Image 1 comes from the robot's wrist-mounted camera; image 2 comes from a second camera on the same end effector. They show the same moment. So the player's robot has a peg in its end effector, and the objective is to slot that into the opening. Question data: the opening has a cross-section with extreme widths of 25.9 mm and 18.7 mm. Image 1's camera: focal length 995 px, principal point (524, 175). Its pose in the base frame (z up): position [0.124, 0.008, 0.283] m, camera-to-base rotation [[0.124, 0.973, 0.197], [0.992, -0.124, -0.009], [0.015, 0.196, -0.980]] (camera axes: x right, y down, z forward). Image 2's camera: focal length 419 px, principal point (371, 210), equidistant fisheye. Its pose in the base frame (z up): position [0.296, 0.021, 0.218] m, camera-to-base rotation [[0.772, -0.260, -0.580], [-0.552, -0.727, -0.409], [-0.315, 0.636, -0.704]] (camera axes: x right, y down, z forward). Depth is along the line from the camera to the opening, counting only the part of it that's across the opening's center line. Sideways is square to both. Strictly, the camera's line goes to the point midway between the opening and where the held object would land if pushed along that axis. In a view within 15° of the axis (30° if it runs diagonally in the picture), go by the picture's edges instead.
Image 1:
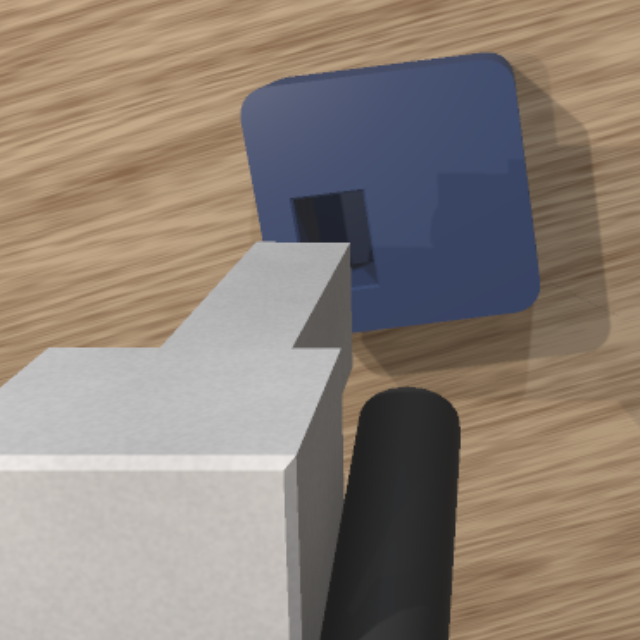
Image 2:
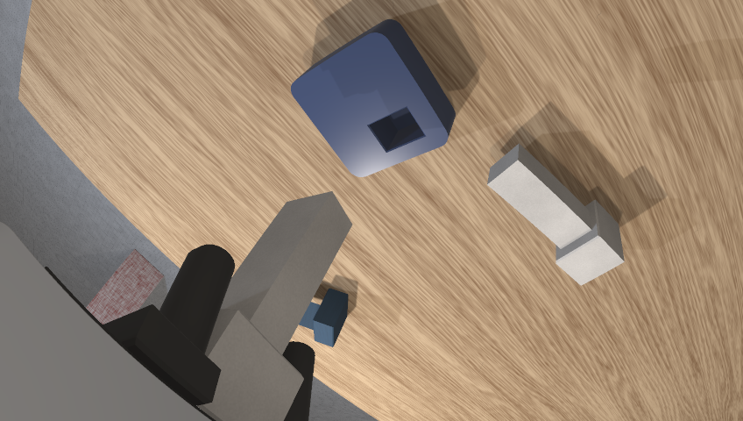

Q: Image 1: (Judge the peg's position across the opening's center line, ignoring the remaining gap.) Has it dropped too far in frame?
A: No
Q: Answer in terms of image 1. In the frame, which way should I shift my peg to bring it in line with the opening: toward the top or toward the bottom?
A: bottom
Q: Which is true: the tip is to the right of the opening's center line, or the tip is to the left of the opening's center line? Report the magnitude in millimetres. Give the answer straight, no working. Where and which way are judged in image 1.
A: Right, 7.8 mm
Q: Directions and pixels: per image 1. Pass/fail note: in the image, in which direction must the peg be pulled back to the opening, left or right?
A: Left
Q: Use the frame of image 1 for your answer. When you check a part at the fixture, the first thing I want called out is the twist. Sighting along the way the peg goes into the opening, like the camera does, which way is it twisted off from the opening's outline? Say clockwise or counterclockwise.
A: clockwise
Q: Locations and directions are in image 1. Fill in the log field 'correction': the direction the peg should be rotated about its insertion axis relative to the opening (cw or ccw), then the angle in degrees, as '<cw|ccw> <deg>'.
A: ccw 8
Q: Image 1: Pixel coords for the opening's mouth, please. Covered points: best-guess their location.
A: (335, 243)
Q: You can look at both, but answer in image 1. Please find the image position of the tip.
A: (305, 305)
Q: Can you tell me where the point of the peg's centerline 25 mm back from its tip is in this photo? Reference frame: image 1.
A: (276, 354)
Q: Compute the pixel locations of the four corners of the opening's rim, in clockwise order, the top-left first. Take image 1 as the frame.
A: (292, 200), (362, 191), (377, 284), (308, 293)
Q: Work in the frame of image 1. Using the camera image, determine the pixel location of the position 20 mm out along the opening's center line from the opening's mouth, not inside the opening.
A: (321, 264)
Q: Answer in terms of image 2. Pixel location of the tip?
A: (318, 212)
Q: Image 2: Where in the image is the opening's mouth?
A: (396, 130)
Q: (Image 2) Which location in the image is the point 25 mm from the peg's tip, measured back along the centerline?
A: (292, 254)
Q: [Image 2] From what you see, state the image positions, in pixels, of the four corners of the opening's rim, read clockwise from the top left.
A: (368, 125), (406, 107), (424, 135), (386, 151)
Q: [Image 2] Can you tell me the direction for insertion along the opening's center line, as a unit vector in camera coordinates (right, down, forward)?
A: [0.32, -0.64, 0.70]
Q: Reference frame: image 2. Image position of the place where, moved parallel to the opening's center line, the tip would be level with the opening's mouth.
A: (376, 122)
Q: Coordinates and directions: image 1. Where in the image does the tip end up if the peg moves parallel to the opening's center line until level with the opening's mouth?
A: (363, 210)
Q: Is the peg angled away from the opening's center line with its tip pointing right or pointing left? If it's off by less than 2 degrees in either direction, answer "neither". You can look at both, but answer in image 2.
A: neither
